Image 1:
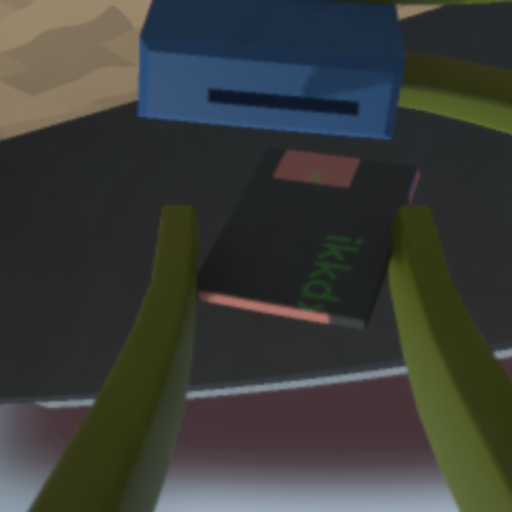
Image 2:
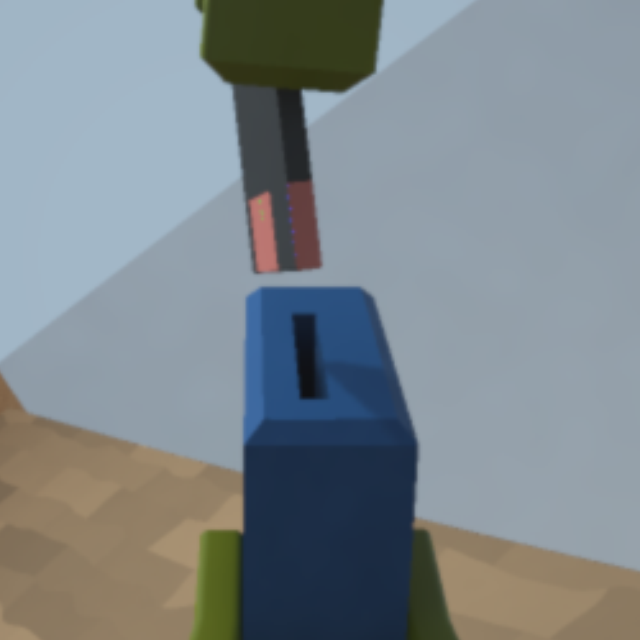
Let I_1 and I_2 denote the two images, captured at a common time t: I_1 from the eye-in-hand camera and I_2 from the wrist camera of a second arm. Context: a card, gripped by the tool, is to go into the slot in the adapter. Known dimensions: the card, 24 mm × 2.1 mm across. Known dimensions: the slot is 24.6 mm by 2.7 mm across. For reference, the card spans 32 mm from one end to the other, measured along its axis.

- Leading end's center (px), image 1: [342, 161]
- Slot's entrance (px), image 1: [283, 102]
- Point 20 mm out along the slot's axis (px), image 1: [279, 173]
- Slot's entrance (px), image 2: [308, 352]
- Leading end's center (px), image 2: [284, 271]
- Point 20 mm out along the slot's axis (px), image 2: [312, 155]
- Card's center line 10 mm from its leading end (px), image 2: [271, 161]
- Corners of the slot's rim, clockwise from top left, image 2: [291, 313], [316, 313], [329, 399], [299, 399]
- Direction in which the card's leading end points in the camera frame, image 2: [0.11, 0.99, -0.01]
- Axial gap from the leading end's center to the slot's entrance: 11 mm
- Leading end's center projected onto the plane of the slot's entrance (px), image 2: [282, 388]
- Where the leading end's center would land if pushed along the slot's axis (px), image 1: [341, 122]
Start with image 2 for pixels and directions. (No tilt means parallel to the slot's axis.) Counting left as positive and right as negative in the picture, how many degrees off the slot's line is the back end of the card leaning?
7°
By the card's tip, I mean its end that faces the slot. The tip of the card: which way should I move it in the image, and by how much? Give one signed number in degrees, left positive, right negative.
7°
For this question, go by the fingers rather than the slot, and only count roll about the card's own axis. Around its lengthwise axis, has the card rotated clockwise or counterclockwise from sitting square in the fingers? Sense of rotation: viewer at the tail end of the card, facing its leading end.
Counterclockwise
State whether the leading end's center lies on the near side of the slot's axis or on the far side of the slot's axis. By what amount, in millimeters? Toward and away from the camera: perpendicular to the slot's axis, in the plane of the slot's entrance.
10 mm to the near side
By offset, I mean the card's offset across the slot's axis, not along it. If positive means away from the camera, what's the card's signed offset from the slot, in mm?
-10 mm
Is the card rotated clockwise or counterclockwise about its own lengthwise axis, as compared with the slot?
Counterclockwise
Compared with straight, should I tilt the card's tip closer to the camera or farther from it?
Farther from the camera.
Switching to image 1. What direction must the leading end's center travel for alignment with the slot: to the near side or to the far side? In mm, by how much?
4 mm to the near side
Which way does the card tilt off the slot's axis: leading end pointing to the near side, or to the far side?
Near side
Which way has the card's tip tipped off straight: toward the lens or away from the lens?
Toward the lens, by 5°.
